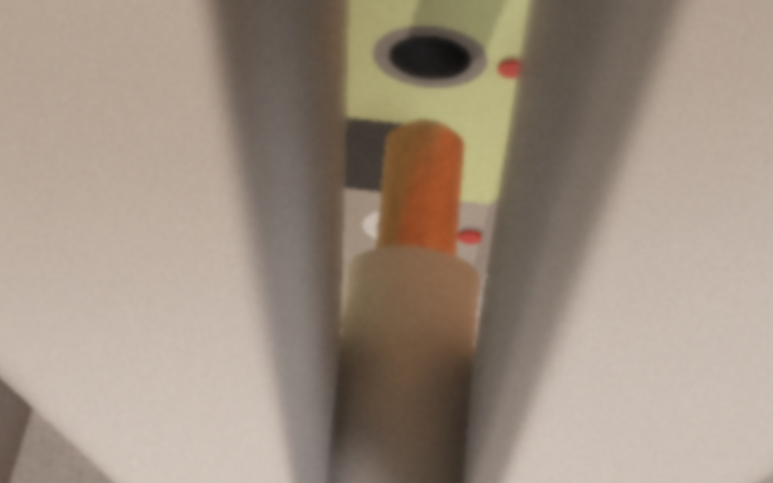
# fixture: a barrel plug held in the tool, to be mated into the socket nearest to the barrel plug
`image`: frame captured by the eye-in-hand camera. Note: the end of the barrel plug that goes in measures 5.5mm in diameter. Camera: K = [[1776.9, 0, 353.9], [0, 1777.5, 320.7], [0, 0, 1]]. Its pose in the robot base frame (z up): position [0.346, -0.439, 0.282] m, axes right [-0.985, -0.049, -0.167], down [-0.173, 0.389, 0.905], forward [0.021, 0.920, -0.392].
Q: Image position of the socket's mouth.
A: (430, 57)
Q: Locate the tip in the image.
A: (426, 132)
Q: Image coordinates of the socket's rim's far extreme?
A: (428, 79)
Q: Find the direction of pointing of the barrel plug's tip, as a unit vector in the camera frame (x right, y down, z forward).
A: [0.10, -0.92, 0.39]
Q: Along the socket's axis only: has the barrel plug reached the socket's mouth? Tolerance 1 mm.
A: No
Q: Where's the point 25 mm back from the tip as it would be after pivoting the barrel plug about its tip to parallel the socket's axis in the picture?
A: (395, 471)
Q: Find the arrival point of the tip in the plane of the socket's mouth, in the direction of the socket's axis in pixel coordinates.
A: (430, 86)
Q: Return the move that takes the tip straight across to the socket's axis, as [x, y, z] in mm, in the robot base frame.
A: [0.4, -3.8, 0.0]
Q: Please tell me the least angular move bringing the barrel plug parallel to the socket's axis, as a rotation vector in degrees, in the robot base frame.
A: [0, 0, 0]
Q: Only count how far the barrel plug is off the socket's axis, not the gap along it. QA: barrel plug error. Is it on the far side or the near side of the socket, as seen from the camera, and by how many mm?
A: Far side, 3.8 mm
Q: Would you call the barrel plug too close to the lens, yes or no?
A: No
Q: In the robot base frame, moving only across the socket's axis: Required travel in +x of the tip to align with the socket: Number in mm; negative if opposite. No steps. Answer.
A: +0.4
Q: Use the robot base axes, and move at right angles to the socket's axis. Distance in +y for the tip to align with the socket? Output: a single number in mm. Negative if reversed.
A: -3.8
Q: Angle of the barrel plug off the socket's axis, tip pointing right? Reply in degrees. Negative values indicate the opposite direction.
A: 0
